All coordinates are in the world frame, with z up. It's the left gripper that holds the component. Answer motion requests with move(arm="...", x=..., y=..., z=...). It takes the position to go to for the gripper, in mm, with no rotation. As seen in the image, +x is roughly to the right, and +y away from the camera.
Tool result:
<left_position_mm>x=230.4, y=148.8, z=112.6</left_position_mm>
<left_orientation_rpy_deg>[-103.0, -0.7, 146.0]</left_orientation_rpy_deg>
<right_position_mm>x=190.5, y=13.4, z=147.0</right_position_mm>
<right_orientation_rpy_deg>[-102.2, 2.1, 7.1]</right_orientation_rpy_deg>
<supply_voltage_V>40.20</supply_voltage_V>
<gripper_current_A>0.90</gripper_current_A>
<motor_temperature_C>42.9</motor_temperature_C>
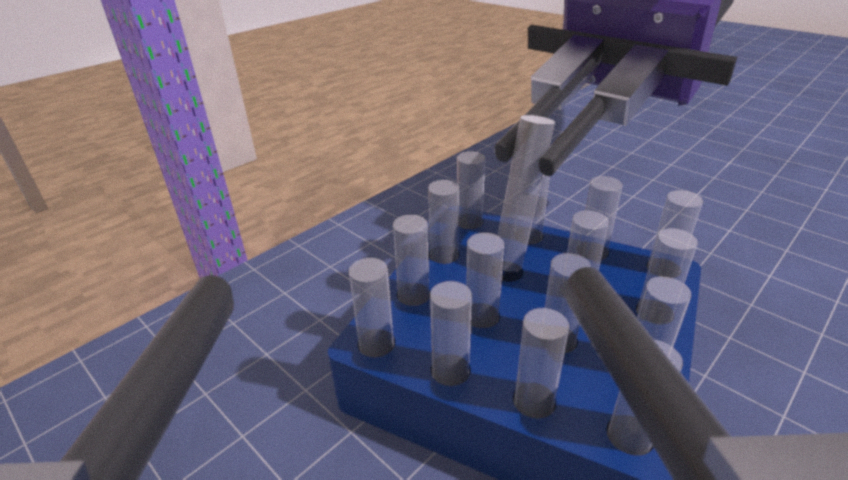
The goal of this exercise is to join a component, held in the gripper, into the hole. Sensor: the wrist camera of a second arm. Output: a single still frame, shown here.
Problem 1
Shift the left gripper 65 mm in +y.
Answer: move(arm="left", x=230.4, y=213.8, z=112.6)
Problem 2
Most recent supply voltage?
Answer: 40.20 V
